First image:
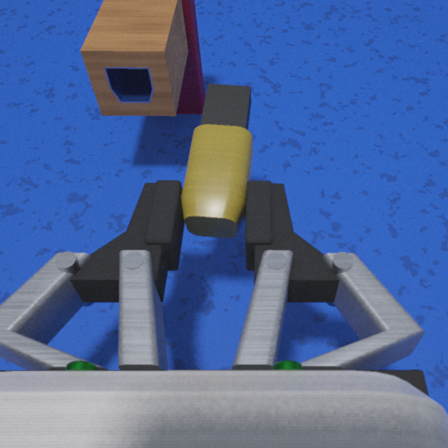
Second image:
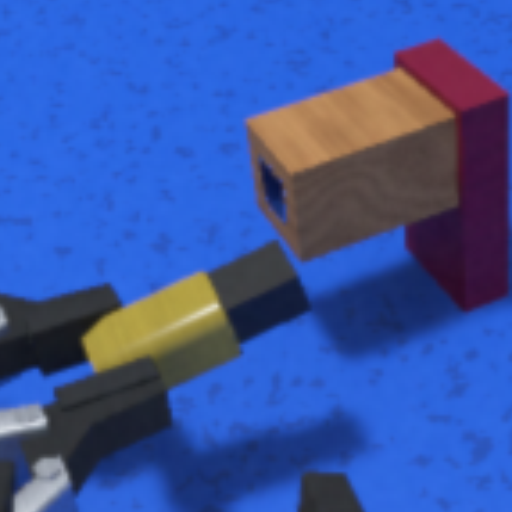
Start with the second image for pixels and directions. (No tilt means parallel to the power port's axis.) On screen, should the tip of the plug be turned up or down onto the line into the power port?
down
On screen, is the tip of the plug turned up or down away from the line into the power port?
up
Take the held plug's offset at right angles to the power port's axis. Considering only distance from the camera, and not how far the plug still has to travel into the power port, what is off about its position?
It is too close to the camera
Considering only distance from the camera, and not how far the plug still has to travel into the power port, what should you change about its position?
Move it farther from the camera
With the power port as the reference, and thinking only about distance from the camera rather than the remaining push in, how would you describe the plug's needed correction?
Further from the camera
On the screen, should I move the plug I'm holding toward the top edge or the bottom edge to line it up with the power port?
top
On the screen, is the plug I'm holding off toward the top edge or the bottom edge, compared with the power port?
bottom
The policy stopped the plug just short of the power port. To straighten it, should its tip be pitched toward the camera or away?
Its tip should be pitched away from the camera.
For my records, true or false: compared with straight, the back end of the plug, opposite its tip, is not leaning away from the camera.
False
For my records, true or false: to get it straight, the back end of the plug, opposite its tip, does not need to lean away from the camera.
True
